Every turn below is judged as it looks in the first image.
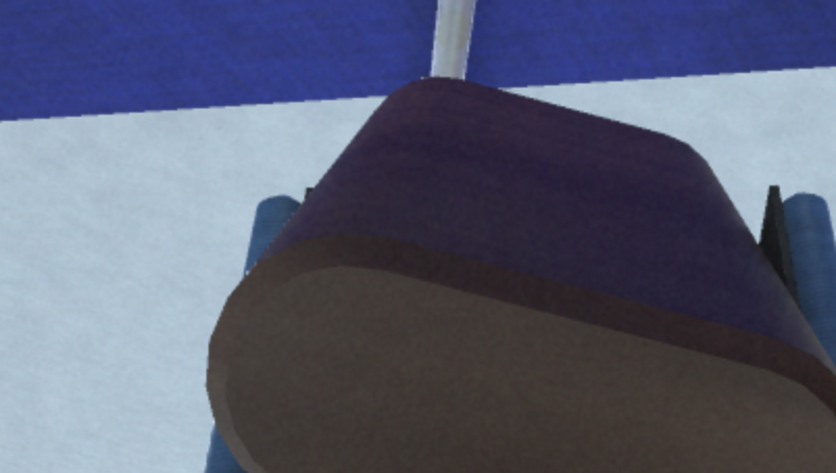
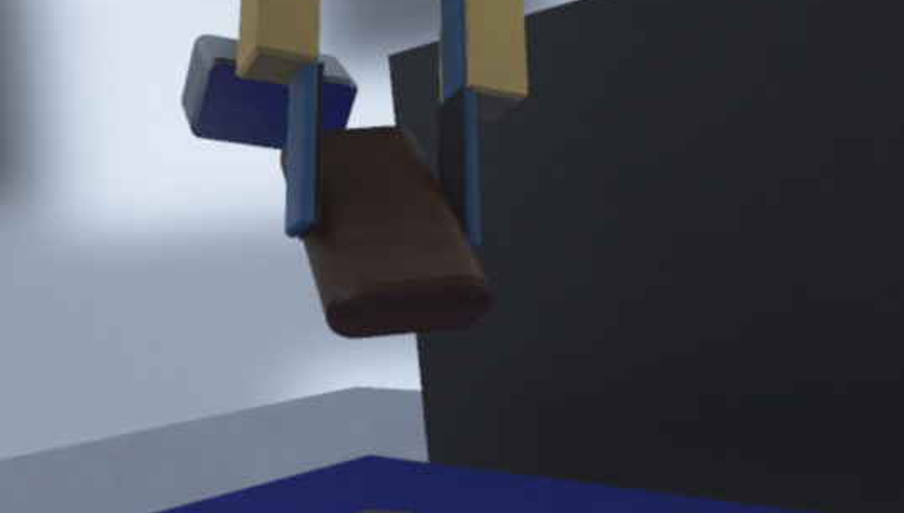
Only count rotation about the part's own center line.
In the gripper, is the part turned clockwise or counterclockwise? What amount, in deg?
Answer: Clockwise, 15.4 degrees
